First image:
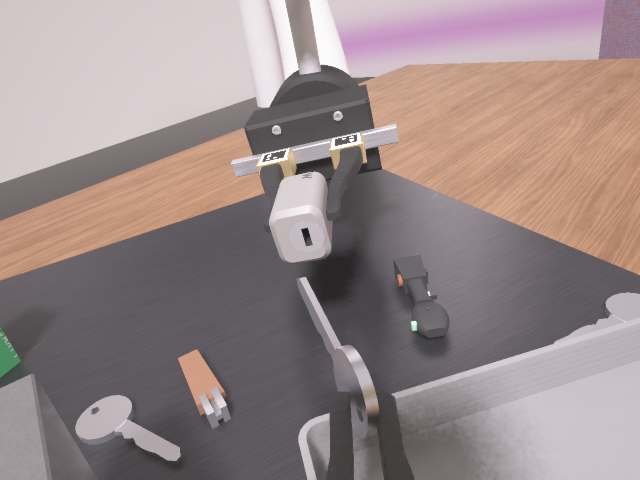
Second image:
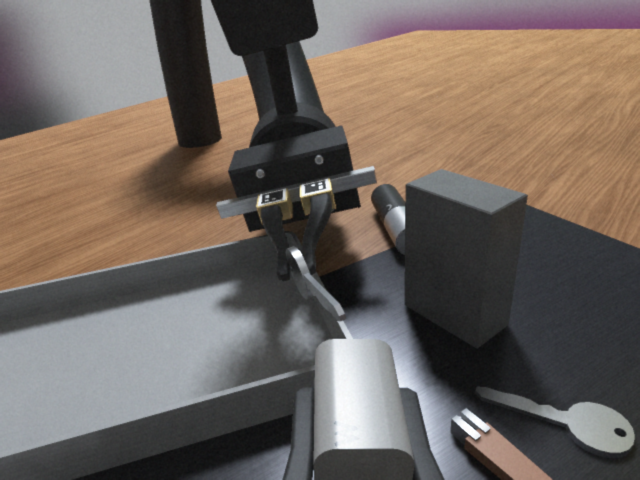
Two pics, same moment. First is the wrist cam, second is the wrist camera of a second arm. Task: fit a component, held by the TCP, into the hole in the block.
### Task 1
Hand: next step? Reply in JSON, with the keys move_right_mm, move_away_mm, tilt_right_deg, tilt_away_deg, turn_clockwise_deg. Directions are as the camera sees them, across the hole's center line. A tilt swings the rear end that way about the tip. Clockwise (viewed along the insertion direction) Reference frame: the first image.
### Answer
{"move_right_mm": 0.3, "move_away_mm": -2.4, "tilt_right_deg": -23, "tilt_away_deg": -3, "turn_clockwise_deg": -13}
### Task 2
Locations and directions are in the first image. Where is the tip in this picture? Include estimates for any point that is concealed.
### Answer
(299, 280)
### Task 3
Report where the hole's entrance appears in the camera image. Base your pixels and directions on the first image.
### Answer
(306, 237)
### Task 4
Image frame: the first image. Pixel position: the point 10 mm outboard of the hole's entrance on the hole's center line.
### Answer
(304, 251)
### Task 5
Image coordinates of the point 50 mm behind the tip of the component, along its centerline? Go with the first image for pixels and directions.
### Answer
(362, 406)
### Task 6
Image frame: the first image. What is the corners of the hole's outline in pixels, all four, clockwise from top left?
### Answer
(300, 228), (307, 227), (312, 245), (306, 246)
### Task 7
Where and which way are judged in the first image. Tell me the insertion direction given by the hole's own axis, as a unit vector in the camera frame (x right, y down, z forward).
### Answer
[0.05, -0.50, 0.87]
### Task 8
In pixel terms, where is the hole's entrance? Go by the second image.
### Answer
(342, 367)
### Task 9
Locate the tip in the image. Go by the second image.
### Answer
(342, 317)
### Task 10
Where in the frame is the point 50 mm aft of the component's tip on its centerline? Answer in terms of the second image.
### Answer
(296, 269)
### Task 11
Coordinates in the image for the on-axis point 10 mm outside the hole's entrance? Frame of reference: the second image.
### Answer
(341, 342)
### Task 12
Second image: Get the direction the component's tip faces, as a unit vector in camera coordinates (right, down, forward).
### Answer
[0.35, 0.26, -0.90]
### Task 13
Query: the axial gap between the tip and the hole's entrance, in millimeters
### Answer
24.8 mm
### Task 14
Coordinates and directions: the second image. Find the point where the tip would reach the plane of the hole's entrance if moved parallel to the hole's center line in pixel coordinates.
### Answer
(346, 372)
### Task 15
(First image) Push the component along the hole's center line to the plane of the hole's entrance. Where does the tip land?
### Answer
(305, 242)
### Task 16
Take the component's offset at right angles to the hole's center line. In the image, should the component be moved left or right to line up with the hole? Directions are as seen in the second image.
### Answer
Left
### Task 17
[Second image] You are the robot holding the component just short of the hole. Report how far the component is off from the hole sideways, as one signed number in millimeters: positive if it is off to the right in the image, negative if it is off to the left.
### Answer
+1.0 mm
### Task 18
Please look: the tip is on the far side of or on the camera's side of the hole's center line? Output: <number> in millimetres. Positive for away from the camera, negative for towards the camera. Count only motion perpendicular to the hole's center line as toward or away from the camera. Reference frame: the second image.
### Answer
2.2
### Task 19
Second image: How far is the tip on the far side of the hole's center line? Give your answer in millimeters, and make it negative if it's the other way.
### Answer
2.2
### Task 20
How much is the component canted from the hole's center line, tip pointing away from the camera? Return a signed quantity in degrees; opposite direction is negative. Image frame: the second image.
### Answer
-10
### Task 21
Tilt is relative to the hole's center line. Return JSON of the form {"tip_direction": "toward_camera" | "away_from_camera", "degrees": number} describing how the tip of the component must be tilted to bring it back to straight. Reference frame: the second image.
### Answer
{"tip_direction": "away_from_camera", "degrees": 10}
